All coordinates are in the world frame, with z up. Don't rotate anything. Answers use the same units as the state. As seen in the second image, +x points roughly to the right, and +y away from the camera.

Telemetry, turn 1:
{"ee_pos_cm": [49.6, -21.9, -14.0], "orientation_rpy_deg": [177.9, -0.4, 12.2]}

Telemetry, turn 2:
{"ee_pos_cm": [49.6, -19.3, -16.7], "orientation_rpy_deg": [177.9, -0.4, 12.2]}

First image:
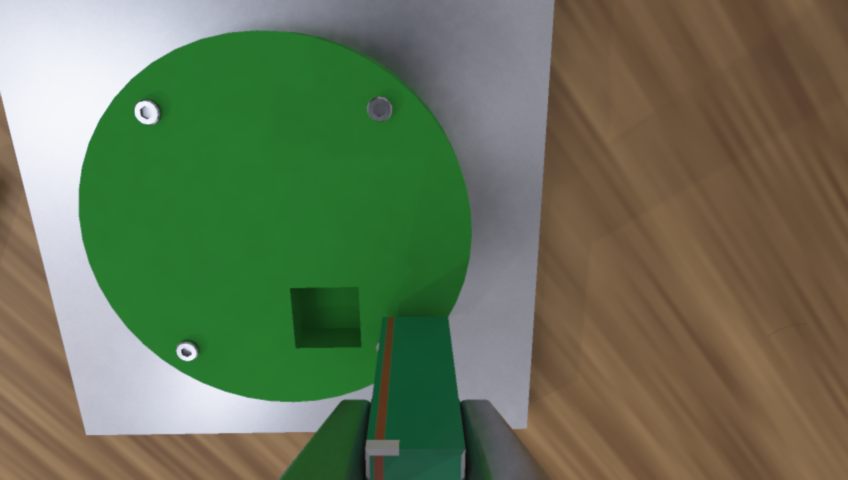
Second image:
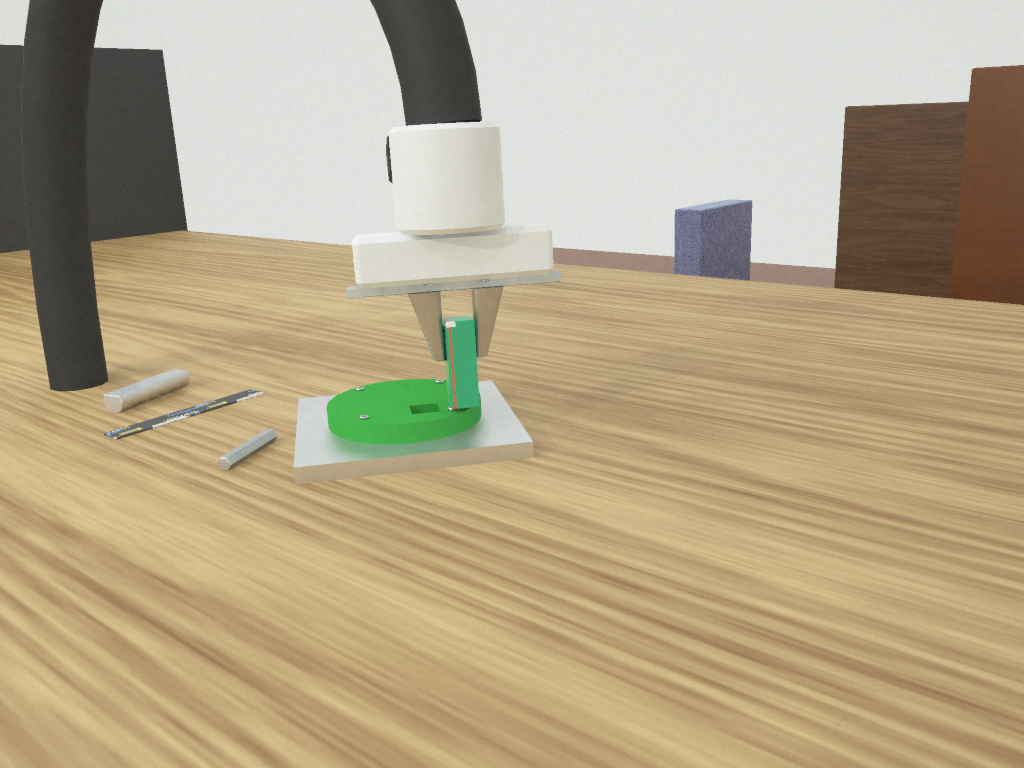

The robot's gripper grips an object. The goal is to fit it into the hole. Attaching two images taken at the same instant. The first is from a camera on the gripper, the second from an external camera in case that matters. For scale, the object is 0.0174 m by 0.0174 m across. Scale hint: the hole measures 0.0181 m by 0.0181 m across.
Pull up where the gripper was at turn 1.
[49.6, -21.9, -14.0]
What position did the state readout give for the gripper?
[49.6, -19.3, -16.7]
